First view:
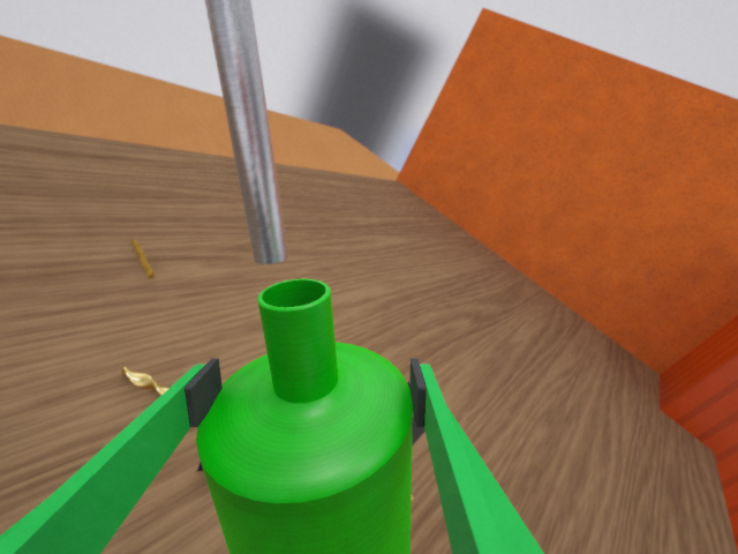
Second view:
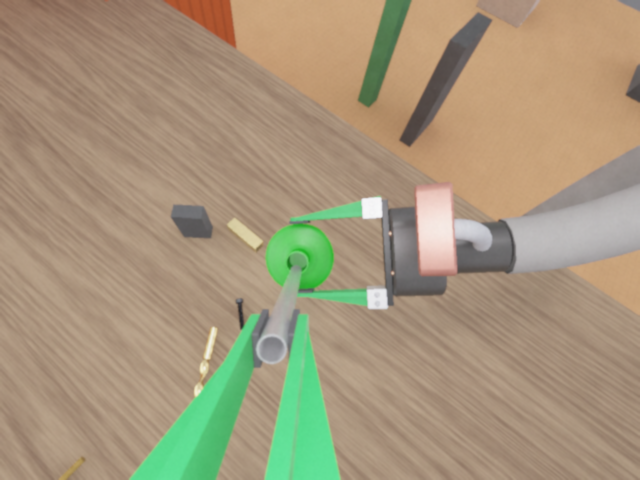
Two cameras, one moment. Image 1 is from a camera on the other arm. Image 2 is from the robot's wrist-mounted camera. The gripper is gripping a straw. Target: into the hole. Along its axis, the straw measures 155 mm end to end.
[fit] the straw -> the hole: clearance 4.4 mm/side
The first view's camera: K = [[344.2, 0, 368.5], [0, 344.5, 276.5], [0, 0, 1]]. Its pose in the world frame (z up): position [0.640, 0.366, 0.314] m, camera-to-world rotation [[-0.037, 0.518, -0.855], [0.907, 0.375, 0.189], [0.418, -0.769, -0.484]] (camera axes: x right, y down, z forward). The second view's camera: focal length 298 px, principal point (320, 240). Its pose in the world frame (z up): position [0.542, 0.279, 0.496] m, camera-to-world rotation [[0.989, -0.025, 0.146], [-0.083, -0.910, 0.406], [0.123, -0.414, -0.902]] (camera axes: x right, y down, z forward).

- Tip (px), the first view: (271, 257)
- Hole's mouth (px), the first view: (294, 292)
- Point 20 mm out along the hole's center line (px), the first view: (285, 223)
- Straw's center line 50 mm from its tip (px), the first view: (234, 38)
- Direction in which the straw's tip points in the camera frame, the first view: [0.04, 0.91, 0.41]
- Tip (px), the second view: (296, 270)
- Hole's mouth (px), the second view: (296, 262)
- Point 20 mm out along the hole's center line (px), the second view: (294, 266)
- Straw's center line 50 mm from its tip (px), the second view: (292, 282)
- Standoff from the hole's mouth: 10.6 mm
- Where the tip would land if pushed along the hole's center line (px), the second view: (297, 268)
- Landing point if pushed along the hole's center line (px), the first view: (276, 293)

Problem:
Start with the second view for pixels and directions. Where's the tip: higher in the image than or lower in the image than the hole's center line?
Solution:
Lower

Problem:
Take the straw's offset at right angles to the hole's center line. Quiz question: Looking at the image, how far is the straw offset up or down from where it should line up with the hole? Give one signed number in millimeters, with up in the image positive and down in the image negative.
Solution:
-5.1 mm

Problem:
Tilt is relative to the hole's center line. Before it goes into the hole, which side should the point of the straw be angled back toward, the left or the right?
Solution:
It should be angled back toward the right.

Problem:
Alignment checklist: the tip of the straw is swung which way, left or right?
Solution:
left
